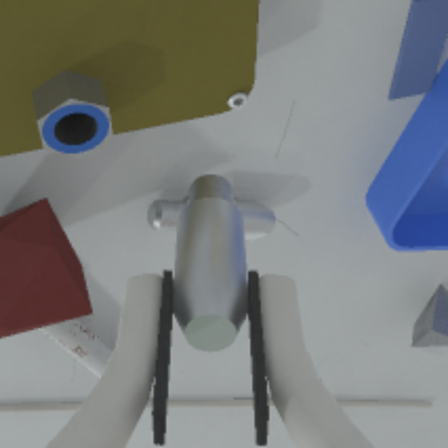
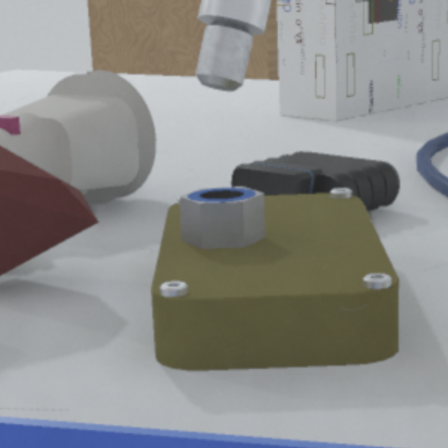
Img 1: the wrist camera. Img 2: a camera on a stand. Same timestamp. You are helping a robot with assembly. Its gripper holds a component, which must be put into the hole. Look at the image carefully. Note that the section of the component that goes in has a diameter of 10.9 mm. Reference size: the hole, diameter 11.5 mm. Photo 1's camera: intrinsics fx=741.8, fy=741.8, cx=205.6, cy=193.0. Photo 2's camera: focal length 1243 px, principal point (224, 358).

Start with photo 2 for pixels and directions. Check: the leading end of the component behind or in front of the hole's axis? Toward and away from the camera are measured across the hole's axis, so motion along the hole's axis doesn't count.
in front
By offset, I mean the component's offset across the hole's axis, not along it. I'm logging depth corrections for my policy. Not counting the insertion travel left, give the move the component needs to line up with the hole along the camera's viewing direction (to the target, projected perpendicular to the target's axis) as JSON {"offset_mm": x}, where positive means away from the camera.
{"offset_mm": 27.9}
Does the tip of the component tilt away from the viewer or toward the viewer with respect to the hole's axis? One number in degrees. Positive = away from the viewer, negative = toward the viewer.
-15
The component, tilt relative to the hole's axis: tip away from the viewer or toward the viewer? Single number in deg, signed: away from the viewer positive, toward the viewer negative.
-15
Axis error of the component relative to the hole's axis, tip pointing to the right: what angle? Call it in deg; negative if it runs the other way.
-15
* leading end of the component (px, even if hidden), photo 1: (210, 189)
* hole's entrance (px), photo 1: (76, 129)
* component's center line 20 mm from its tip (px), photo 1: (210, 241)
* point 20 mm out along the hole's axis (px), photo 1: (88, 184)
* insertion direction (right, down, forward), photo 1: [-0.27, -0.73, 0.63]
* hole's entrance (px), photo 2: (221, 194)
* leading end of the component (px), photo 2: (217, 87)
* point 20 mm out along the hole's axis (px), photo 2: (218, 115)
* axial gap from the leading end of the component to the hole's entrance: 30.1 mm
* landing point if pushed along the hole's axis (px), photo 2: (223, 219)
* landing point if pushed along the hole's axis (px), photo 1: (180, 107)
